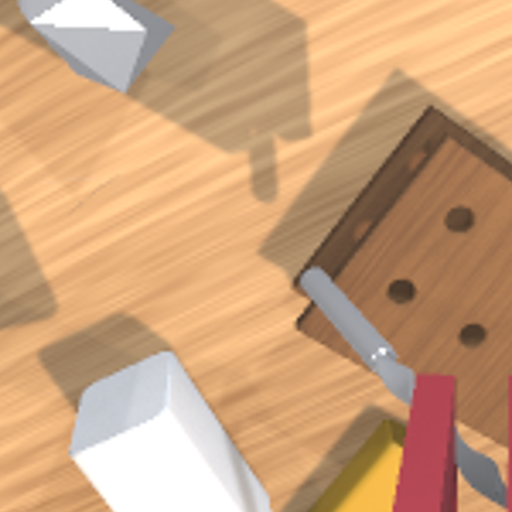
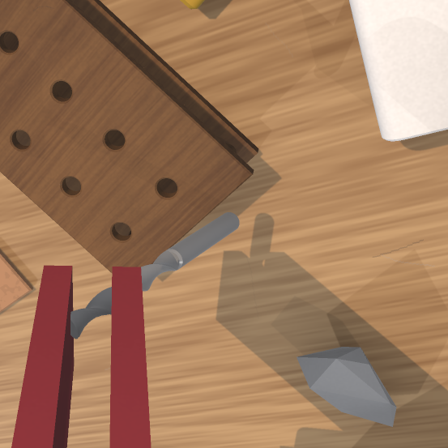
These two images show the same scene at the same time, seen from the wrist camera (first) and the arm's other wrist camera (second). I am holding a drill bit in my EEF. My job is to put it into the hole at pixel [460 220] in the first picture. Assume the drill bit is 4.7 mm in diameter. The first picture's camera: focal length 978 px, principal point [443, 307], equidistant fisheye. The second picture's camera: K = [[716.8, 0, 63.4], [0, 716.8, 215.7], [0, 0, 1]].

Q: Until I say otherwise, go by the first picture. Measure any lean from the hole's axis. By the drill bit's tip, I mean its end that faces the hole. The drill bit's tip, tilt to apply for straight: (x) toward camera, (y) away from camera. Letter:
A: y

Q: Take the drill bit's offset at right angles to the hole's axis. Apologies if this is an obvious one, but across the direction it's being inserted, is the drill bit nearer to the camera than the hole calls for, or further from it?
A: further

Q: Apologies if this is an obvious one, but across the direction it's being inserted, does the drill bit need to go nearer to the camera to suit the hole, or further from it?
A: nearer

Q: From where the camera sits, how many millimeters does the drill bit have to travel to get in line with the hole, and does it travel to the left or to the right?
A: 28.2 mm, to the right

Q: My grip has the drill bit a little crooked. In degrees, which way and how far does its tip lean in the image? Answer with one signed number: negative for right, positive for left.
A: 18°

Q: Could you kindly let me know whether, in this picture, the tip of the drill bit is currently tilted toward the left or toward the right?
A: The tip is tilted toward the left.

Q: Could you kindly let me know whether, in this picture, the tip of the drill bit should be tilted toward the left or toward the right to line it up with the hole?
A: The tip should be tilted toward the right.
